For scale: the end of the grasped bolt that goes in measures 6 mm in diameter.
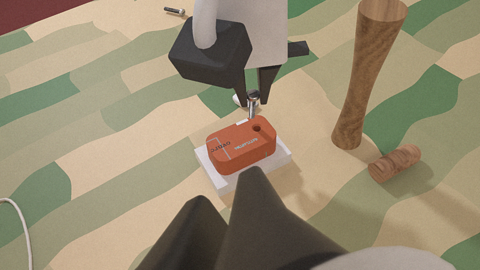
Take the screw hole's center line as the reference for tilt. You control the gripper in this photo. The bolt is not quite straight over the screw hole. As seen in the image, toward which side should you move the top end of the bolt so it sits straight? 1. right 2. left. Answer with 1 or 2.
2

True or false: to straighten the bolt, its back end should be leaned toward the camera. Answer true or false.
false

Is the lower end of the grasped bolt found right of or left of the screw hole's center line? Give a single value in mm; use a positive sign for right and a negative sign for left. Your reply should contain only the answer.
-4.8

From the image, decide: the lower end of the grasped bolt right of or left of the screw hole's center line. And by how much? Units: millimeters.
Left, 4.8 mm

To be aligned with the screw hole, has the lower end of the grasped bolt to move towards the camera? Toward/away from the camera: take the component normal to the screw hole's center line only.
Yes

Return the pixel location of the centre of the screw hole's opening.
(257, 127)

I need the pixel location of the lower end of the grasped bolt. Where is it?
(251, 116)

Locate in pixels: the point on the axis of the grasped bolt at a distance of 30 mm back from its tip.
(252, 96)

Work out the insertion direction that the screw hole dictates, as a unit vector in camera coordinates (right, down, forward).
[0.06, 0.64, 0.76]

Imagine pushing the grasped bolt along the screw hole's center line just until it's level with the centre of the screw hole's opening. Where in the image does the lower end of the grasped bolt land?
(251, 123)
